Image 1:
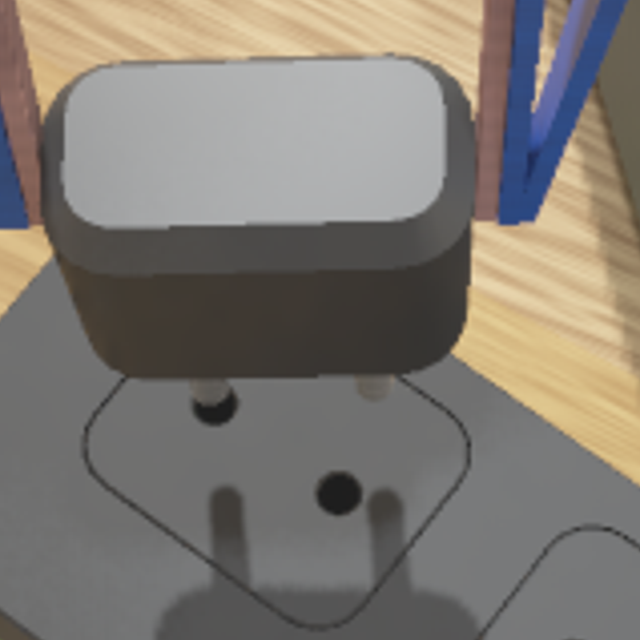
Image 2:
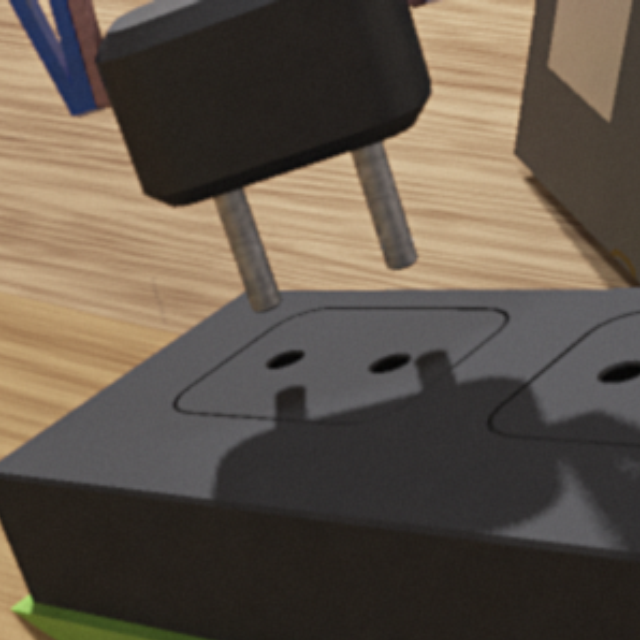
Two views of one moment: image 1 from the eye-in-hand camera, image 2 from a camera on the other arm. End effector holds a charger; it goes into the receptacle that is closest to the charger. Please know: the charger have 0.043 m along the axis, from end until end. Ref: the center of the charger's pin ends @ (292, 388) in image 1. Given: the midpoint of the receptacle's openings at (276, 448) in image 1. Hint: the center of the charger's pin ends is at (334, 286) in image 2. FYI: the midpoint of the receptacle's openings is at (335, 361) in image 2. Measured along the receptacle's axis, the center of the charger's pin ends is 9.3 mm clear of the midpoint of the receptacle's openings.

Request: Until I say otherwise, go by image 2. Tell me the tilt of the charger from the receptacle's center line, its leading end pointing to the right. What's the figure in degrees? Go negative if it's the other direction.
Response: 1.4

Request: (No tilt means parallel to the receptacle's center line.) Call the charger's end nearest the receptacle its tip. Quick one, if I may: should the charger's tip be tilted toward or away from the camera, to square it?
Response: Away

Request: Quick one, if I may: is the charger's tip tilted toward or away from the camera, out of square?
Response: Toward

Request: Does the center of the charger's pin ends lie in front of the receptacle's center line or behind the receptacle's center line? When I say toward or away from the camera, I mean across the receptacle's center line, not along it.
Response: Behind

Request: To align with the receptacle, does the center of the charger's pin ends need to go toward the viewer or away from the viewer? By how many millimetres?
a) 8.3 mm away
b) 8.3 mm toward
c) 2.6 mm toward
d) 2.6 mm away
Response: c

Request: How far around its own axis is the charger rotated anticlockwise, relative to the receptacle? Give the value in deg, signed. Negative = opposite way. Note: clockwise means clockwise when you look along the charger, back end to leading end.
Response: 37.5
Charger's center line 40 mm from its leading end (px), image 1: (256, 161)
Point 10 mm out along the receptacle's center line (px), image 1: (271, 409)
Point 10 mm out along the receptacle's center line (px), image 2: (315, 294)
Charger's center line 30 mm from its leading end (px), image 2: (264, 74)
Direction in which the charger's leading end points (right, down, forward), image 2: [0.36, 0.85, 0.39]
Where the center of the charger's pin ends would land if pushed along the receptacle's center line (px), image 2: (353, 348)
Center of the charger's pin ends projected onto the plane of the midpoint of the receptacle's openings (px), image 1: (296, 425)
